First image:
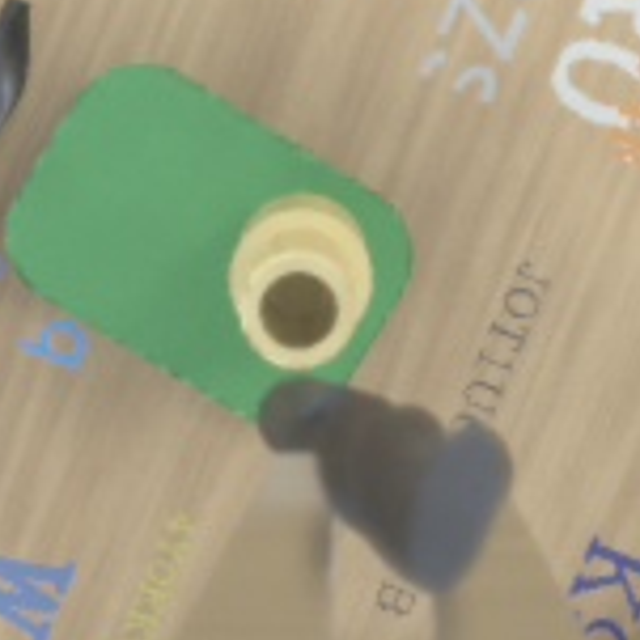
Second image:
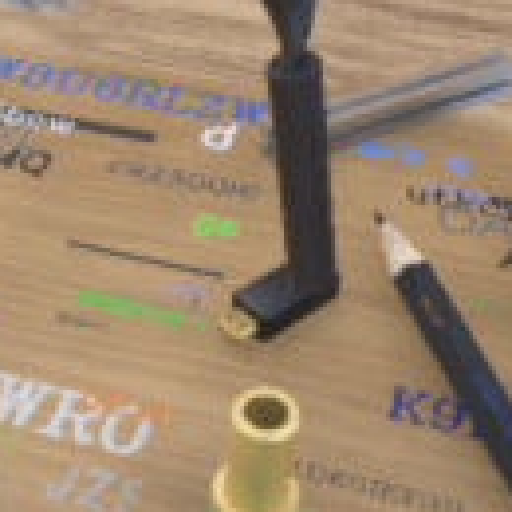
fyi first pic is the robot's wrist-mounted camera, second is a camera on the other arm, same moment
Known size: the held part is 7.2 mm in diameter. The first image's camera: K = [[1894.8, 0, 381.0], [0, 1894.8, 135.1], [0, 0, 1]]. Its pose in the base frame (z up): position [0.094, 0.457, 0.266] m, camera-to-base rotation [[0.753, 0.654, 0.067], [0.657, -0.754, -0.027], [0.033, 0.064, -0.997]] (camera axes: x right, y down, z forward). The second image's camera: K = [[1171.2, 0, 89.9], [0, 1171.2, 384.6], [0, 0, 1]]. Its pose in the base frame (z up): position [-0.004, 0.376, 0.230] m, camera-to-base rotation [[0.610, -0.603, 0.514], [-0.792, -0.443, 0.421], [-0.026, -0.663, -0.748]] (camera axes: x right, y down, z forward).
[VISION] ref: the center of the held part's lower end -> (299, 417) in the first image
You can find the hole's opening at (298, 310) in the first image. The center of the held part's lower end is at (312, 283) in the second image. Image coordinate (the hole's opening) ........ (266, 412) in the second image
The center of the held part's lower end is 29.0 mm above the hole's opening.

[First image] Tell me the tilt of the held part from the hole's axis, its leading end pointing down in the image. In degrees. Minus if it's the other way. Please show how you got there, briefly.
Leading end at (299, 417)
50 mm back along its center line: (366, 456)
If it were straight, that would be at (290, 601)
The difference has a component of 140.4 px up in the image
At about 16.99 px/mm, that's 140.4 / 16.99 = 8.3 mm
Its back end leans asin(8.3 / 50) = 10° that way, so its leading end points down in the image
Answer: 10
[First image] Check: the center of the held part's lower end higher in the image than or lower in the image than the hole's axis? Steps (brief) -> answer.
Leading end at (299, 417), hole at (298, 310)
Gap along the axis ≈ 29.0 mm
Pushed straight in, it lands at (302, 355)
Its miss has a component of 45.0 px down in the image
Scale that way ≈ 9.98 px/mm
Offset = 45.0 / 9.98 = 4.5 mm
Answer: lower
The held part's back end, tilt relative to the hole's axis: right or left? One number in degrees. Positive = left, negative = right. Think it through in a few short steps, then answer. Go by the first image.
Leading end at (299, 417)
50 mm back along its center line: (366, 456)
If it were straight, that would be at (290, 601)
The difference has a component of 75.8 px right
At about 17.26 px/mm, that's 75.8 / 17.26 = 4.4 mm
Its back end leans asin(4.4 / 50) = 5° that way, so its leading end points left
Answer: -5
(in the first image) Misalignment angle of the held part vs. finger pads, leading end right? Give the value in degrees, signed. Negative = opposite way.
-7
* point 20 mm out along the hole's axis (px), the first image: (296, 345)
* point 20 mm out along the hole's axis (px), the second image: (277, 329)
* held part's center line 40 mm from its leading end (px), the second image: (291, 40)
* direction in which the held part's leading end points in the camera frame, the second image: [0.20, 0.71, 0.68]
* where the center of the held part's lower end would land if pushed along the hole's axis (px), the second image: (292, 409)
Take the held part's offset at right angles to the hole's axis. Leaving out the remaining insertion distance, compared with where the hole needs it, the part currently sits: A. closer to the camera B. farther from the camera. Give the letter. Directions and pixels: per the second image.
B
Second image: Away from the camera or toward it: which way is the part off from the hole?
away
